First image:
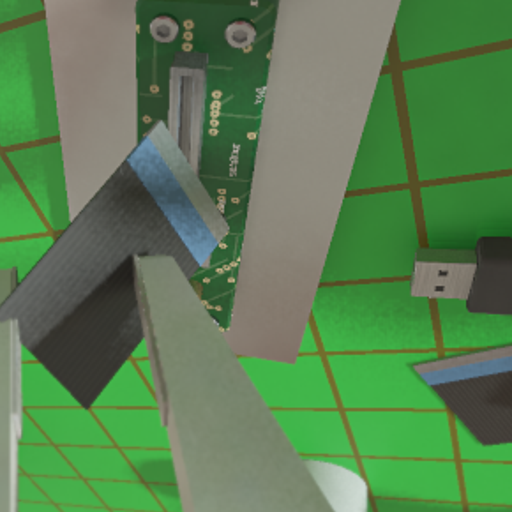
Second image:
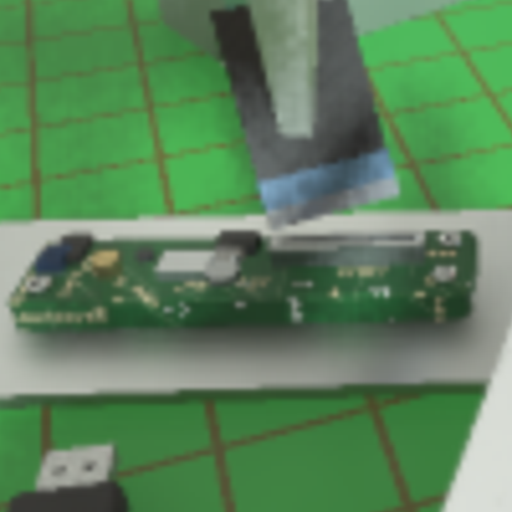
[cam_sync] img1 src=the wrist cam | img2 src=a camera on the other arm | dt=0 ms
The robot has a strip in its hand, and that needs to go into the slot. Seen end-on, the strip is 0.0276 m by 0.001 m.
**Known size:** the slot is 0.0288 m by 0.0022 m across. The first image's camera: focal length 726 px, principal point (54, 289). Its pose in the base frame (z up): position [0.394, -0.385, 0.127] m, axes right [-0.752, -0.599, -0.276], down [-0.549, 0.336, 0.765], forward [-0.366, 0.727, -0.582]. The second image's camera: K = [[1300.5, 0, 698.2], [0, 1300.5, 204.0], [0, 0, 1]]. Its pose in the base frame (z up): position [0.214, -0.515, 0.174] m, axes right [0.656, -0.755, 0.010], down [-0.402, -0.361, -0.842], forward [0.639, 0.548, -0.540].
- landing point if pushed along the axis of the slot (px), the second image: (343, 249)
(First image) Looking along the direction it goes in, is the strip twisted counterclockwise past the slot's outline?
Yes.
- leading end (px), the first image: (195, 177)
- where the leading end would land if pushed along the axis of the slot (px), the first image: (203, 144)
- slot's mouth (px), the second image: (347, 238)
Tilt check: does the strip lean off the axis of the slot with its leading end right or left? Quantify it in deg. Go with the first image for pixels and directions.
right, 23°
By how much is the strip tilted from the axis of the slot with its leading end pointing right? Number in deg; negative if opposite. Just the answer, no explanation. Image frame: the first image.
23
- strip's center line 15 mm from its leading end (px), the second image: (317, 142)
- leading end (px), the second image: (337, 212)
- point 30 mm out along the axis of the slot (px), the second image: (327, 116)
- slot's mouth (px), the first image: (183, 140)
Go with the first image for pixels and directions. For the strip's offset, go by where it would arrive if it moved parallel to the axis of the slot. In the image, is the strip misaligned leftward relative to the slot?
No
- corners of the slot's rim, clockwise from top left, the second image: (280, 237), (416, 234), (414, 240), (278, 243)
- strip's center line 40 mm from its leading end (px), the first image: (61, 341)
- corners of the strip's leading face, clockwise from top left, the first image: (158, 121), (162, 121), (229, 227), (225, 227)
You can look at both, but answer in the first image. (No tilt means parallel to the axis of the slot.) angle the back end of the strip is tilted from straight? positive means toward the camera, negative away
-17°
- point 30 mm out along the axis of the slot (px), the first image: (152, 255)
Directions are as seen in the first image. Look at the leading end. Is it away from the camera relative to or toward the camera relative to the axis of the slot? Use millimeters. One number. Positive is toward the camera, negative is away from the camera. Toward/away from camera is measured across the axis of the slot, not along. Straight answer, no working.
0.3
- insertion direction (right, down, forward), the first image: [0.28, -0.77, 0.58]
